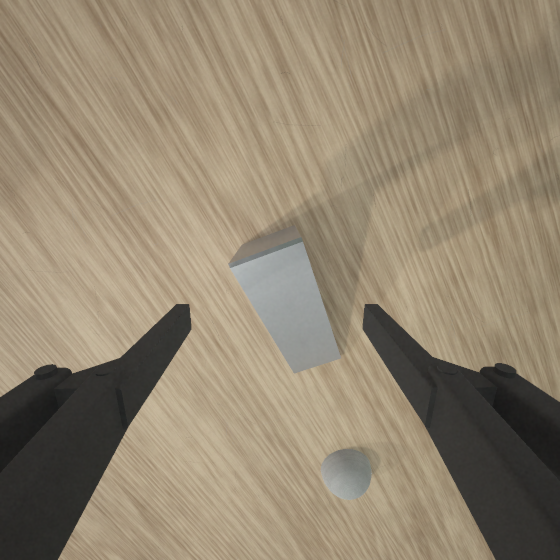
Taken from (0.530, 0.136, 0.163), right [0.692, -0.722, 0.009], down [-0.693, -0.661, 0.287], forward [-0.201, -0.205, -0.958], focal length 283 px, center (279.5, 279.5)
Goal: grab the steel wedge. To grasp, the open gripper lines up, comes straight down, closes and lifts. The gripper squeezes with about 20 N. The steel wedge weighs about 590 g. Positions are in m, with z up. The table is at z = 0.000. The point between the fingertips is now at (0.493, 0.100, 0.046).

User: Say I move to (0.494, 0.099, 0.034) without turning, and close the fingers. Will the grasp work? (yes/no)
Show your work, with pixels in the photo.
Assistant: Open fingertips: (201, 305) and (359, 305)
Their height above the table: 0.034 m
Way in: clear.
The fingers overlap it by 0.004 m from their tips.
They meet a corner or a slope.
That's too steep for friction to hold.
Answer: no

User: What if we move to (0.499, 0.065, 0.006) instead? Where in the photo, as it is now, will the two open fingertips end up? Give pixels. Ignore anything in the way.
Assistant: (263, 319) and (390, 319)

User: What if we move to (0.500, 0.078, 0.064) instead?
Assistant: (233, 357) and (427, 356)

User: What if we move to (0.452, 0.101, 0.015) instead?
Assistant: (162, 340) and (295, 340)
